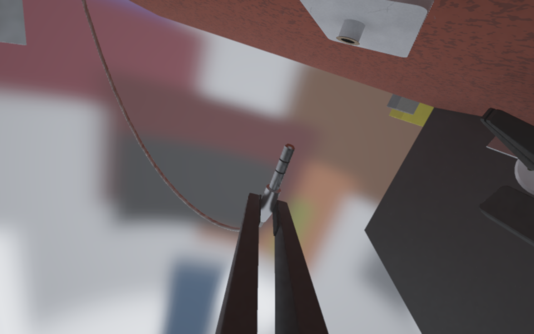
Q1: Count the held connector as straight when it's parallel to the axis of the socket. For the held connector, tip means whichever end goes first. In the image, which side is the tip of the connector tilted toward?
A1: Right

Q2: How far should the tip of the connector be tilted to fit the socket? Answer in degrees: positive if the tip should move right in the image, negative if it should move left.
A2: -2°

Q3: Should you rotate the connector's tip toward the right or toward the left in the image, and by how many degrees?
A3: Toward the left, 2°

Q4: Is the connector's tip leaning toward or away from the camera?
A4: It's leaning toward the camera.

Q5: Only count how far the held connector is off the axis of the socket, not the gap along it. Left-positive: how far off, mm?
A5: 8.9 mm

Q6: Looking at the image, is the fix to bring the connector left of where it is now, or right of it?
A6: The fix is to bring it right.

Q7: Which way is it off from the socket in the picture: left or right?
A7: Left

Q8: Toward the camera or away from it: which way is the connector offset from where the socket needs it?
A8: Away

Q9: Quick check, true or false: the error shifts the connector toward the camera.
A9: False

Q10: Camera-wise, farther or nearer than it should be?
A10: Farther
